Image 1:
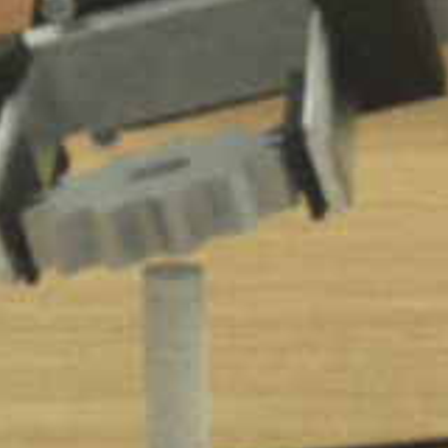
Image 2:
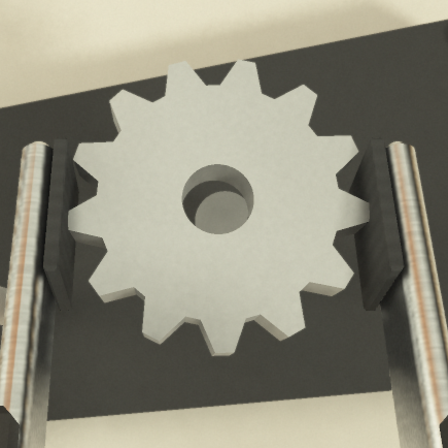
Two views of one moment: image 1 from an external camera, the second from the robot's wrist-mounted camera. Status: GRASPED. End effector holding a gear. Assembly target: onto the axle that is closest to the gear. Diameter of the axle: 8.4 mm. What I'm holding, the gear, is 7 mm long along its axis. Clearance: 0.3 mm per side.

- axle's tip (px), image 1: [173, 270]
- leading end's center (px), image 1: [172, 224]
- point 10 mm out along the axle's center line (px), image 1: [171, 195]
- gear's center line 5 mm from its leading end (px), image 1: [162, 187]
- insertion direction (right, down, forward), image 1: [0.02, 1.00, 0.02]
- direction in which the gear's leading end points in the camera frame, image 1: [0.28, 0.96, -0.04]
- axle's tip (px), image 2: [223, 219]
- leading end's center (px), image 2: [214, 212]
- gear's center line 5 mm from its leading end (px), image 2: [216, 203]
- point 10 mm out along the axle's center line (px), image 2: [208, 203]
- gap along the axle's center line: 6 mm
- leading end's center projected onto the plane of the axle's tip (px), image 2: [223, 221]
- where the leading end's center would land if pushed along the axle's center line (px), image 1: [173, 269]
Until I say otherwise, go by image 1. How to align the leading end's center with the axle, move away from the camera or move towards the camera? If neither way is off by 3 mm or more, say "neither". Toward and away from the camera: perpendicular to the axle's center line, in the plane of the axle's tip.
neither
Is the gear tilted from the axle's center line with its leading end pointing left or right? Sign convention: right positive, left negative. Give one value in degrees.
+15.1
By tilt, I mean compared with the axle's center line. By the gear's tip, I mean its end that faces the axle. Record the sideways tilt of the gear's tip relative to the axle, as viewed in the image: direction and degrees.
Right, 15.1°
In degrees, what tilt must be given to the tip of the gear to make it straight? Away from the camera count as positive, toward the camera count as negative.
+2.2°
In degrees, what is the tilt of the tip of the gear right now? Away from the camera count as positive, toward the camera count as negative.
-2.2°
